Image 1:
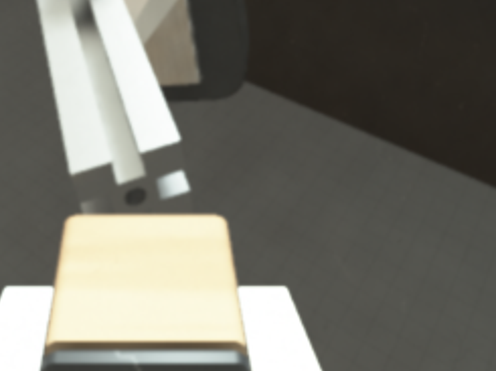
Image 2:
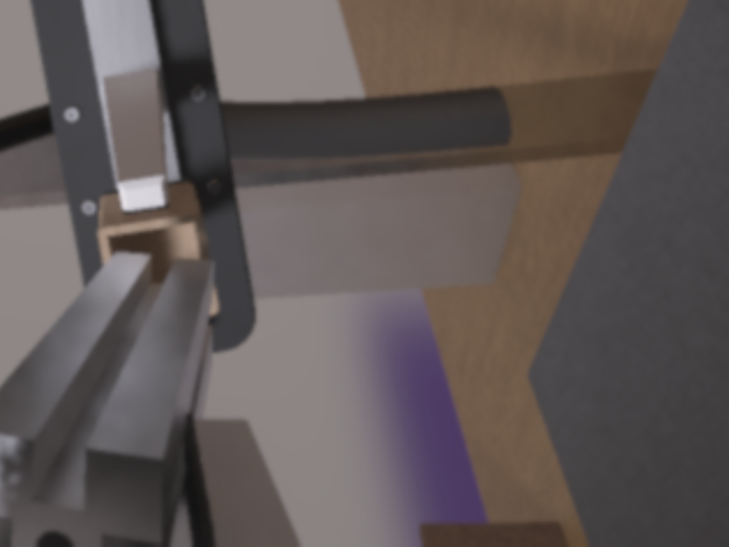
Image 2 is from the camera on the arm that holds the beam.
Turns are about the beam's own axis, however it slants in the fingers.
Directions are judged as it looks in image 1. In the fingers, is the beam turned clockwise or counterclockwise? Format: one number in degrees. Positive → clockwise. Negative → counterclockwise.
-3
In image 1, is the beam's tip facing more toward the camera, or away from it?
Toward
